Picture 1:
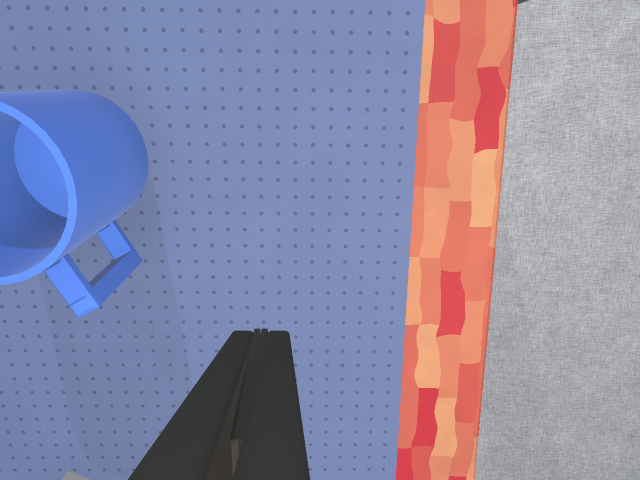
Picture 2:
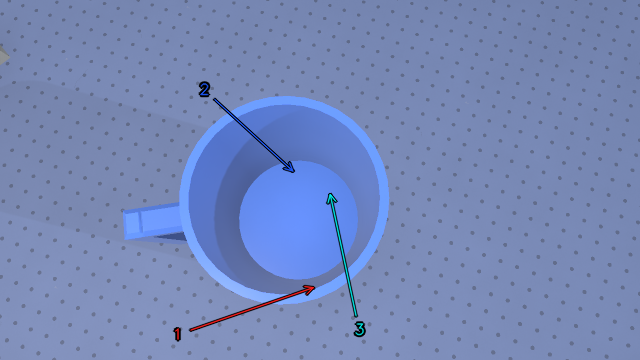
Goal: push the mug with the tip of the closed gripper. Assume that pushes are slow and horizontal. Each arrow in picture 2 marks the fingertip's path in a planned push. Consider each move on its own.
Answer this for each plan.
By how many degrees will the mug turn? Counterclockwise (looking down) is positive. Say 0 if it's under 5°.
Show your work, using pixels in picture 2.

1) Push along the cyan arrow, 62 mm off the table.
Center of mass: (282, 213)
Path: (356, 316) to (330, 194)
Looking along the push, its line passes 25 mm right of the center of mass.
Pushing on the right turns it counterclockwise.
Answer: 40

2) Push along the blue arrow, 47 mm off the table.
Center of mass: (282, 213)
Path: (214, 99) to (292, 170)
Looking along the push, its line passes 19 mm left of the center of mass.
Pushing on the left turns it clockwise.
Answer: -26
